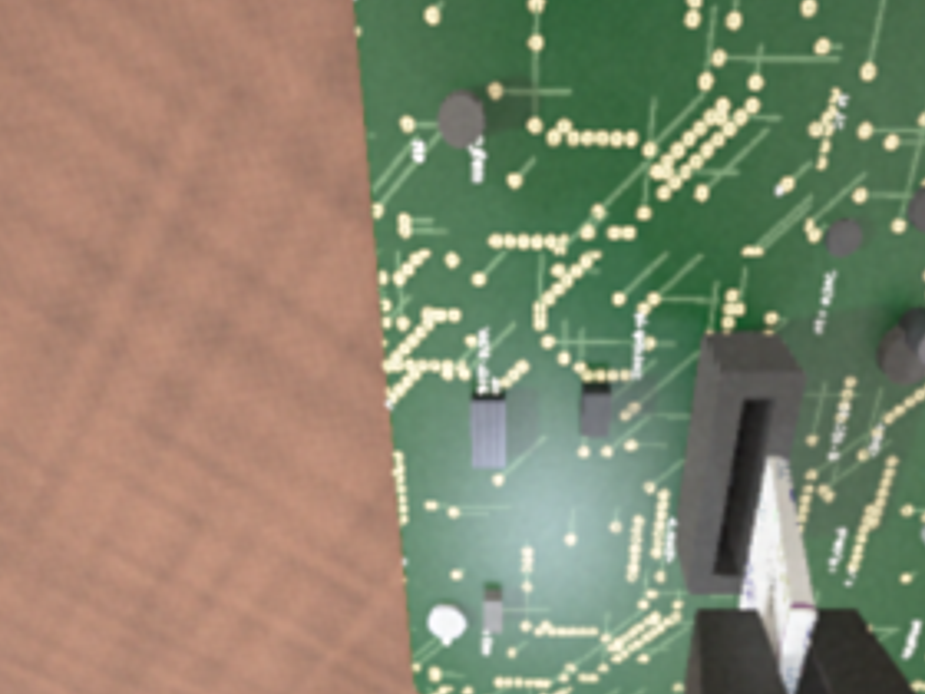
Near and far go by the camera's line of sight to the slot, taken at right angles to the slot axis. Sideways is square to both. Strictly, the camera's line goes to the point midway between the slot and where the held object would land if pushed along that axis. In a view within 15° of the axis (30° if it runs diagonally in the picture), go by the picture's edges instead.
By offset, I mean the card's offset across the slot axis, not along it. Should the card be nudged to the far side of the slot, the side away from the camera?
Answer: No

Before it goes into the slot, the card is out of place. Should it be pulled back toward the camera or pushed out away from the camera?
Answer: Pulled back

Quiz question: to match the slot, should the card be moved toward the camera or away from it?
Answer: Toward it

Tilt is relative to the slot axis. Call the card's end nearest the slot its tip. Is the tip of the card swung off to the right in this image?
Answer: Yes.

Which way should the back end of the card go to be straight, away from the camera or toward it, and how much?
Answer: Away from the camera, 4 degrees.
